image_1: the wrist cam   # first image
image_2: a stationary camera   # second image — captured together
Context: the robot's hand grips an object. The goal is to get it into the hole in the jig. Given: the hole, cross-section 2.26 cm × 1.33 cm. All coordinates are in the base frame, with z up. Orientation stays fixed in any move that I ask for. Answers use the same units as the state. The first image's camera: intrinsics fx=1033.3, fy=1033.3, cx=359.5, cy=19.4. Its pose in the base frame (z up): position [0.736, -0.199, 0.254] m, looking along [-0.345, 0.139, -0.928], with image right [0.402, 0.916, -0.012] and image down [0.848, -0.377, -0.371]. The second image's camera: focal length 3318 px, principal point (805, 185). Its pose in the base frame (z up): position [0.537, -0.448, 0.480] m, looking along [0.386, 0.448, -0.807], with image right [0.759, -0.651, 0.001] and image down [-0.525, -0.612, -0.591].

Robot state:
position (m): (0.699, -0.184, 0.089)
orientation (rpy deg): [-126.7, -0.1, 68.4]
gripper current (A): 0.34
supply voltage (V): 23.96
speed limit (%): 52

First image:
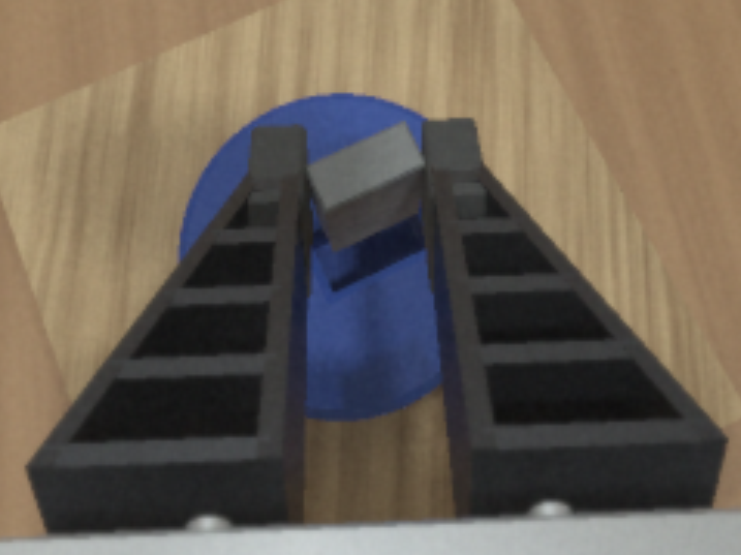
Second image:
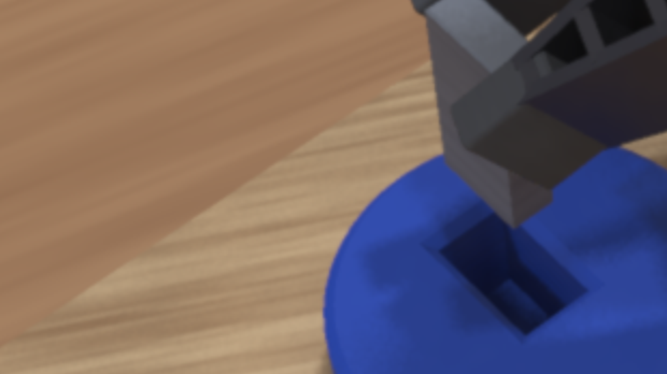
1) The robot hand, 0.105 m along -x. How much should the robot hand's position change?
(-0.105, 0.000, 0.000)

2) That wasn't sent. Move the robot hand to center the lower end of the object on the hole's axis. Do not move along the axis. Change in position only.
(0.001, 0.000, 0.000)

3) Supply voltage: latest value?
23.96 V
